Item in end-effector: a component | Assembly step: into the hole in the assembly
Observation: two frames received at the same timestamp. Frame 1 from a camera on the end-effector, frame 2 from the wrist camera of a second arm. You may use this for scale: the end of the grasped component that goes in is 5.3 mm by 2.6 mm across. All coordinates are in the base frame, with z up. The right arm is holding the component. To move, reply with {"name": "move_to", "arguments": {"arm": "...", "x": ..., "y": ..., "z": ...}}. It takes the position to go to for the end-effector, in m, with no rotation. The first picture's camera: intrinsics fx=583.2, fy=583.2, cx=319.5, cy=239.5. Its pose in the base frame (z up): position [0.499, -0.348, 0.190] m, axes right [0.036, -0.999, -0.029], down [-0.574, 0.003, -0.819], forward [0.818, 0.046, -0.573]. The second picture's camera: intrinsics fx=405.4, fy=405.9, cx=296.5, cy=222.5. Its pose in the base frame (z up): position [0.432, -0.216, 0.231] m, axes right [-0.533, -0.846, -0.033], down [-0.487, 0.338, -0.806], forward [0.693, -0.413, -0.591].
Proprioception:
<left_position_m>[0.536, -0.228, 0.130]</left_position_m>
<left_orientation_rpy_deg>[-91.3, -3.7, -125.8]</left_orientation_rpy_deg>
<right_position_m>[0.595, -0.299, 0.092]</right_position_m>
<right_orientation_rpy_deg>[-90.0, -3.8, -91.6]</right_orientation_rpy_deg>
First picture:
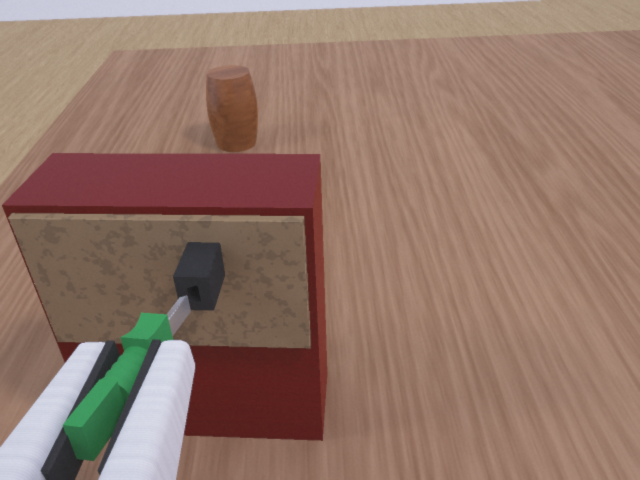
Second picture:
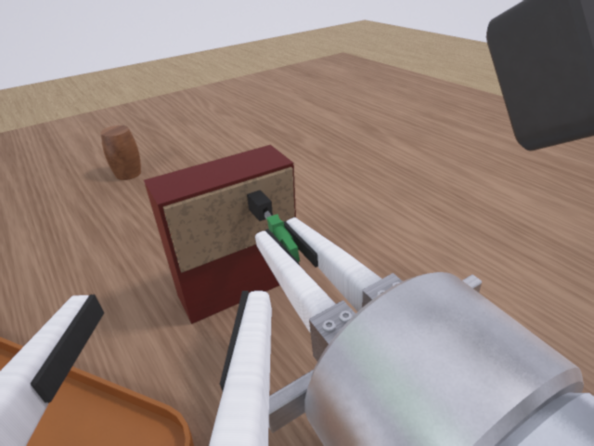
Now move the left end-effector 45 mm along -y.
{"name": "move_to", "arguments": {"arm": "left", "x": 0.536, "y": -0.273, "z": 0.130}}

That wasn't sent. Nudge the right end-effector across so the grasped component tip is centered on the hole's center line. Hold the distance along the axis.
{"name": "move_to", "arguments": {"arm": "right", "x": 0.595, "y": -0.300, "z": 0.092}}

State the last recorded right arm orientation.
[-90.0, -3.8, -91.6]
